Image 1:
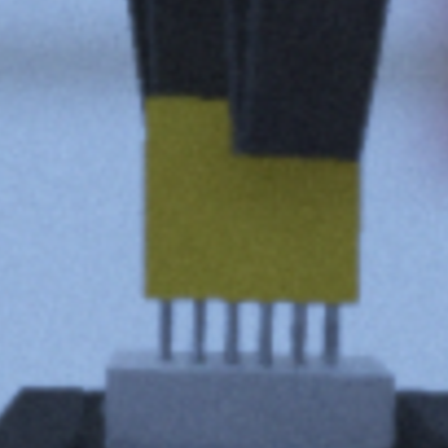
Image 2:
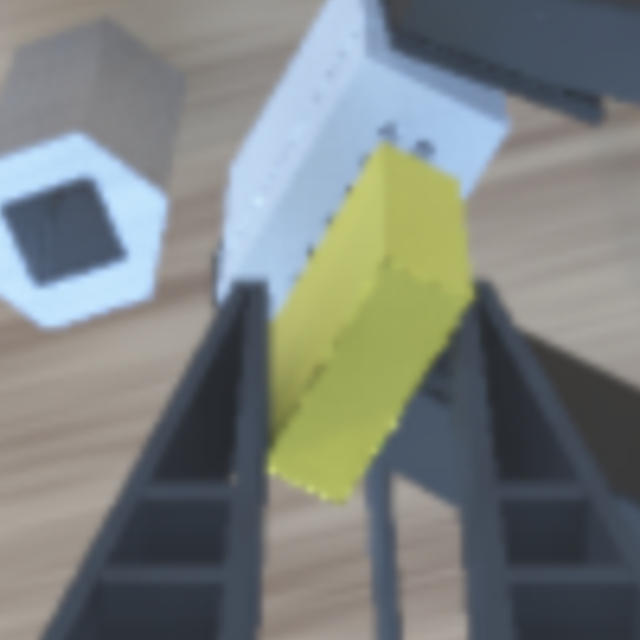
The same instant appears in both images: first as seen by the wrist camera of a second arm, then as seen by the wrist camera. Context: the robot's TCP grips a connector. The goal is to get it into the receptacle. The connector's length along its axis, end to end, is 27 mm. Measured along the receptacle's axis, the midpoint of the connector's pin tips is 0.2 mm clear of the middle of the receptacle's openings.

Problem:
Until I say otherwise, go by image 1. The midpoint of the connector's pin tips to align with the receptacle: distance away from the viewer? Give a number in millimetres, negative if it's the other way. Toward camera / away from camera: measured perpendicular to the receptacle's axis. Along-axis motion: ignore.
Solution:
0
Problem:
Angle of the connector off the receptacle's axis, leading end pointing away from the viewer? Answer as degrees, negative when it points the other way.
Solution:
0
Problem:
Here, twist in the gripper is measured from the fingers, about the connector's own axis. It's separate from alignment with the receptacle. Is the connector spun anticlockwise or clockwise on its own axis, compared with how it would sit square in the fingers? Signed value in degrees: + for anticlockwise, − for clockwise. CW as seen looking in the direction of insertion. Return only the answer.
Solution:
-28
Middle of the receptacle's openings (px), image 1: (248, 361)
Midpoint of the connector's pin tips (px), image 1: (248, 360)
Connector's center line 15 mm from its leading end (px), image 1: (251, 217)
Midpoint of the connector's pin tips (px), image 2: (361, 218)
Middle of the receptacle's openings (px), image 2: (360, 217)
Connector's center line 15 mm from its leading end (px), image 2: (362, 306)
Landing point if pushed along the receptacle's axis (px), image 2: (361, 217)
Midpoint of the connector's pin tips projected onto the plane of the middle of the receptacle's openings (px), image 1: (248, 361)
